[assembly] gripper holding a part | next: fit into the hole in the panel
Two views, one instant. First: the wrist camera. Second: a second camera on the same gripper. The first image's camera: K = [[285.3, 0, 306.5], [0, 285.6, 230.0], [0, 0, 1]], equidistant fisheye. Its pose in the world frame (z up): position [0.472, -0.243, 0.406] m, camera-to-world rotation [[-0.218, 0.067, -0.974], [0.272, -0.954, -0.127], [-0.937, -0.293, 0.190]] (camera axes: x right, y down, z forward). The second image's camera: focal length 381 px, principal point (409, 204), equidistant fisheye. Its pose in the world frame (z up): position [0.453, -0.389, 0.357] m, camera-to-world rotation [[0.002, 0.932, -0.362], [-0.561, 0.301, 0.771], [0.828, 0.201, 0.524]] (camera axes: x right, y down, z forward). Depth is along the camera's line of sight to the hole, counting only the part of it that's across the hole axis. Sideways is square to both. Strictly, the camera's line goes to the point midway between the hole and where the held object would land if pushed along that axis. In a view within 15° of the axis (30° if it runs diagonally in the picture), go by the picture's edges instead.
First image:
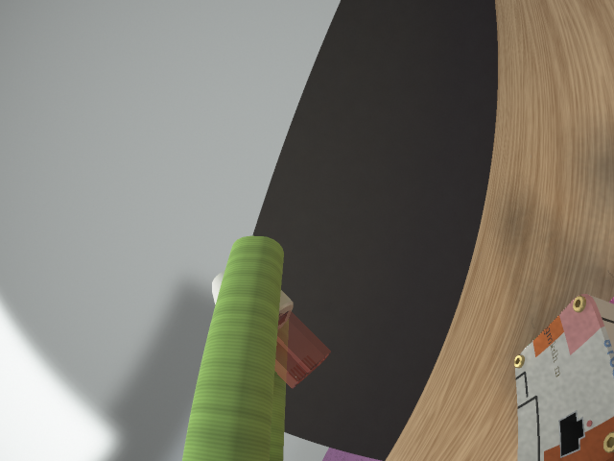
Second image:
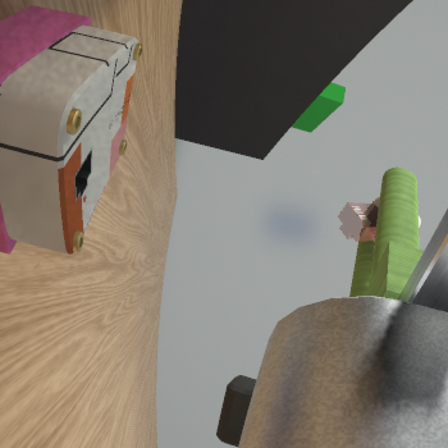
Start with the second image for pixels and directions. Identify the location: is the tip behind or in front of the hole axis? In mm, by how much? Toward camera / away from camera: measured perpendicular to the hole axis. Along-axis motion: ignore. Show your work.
The second image: tip at (351, 221), hole at (83, 174)
The first image: tip at (312, 370), hole at (569, 434)
Let g be the gap along the axis, d the offset away from the second image's camera, and s the offset downward in the second image
s ≈ -3.1 mm
In the second image it looks 81.2 mm out along the axis: 0.95 g + 0.3 d = 81.2
In the first image it looks -4.6 mm across the axis (down is positive): -0.95 d + 0.31 s = -4.6
Solving: g = 84.3 mm, d = 3.8 mm
Final answer: behind, 3.8 mm
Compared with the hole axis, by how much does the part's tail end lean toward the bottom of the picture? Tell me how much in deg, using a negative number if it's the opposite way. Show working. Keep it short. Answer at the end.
Tip at (351, 221)
10 mm back along its center line: (370, 221)
If it were straight, that would be at (377, 227)
The difference has a component of 4.2 px toward the top of the picture
At about 2.93 px/mm, that's 4.2 / 2.93 = 1.4 mm
Its tail end leans asin(1.4 / 10) = 8° that way, so its tip points toward the bottom of the picture
Final answer: -8
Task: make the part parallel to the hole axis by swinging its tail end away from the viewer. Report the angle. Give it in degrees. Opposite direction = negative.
-25
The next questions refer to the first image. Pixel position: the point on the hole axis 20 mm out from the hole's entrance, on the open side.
(526, 433)
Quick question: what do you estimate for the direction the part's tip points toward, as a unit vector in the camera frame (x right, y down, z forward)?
[0.69, 0.61, -0.39]
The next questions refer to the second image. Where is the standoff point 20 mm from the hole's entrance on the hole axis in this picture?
(147, 189)
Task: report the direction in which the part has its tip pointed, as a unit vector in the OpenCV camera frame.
[-0.55, -0.03, -0.83]
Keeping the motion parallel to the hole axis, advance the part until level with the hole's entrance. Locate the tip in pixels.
(89, 163)
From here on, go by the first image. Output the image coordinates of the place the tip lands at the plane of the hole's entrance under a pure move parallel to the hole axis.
(567, 420)
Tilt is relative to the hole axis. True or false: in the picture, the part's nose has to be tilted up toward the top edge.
True
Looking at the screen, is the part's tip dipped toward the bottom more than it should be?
Yes
